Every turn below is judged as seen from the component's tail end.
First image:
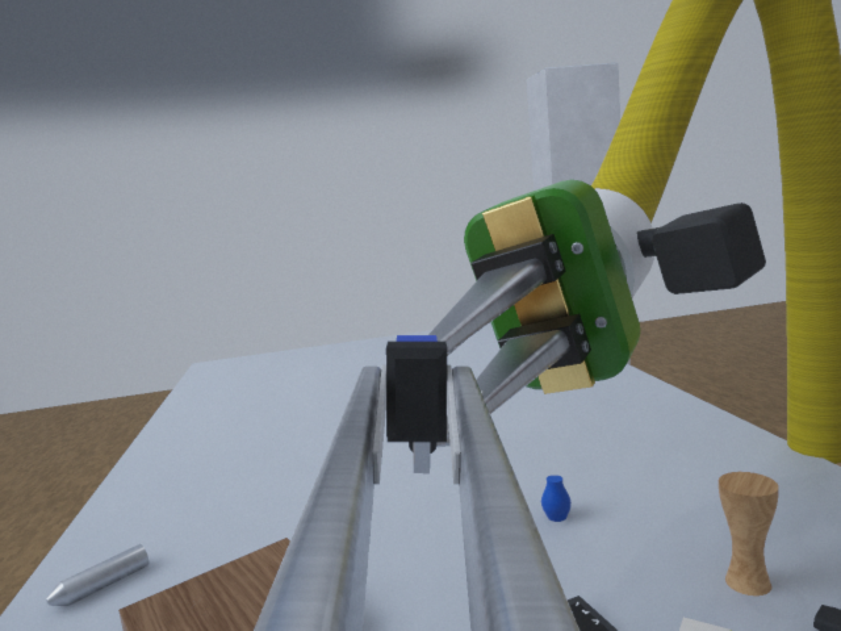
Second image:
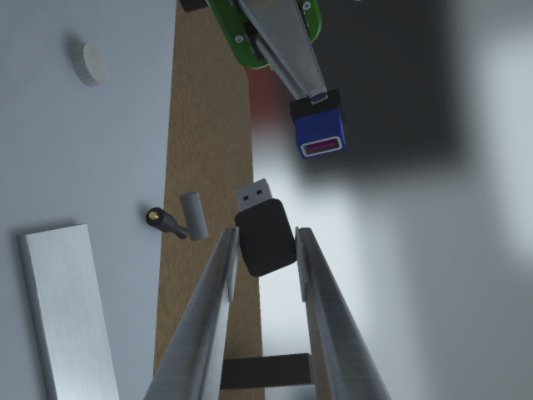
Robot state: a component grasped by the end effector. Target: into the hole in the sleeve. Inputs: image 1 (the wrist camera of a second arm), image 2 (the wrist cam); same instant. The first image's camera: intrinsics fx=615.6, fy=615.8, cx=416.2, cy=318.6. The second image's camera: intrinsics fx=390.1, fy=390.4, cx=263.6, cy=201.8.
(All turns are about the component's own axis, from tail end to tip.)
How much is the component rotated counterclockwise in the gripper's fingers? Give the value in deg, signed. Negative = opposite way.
+22

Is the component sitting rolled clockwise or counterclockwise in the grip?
Counterclockwise

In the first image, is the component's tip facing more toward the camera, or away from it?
Toward
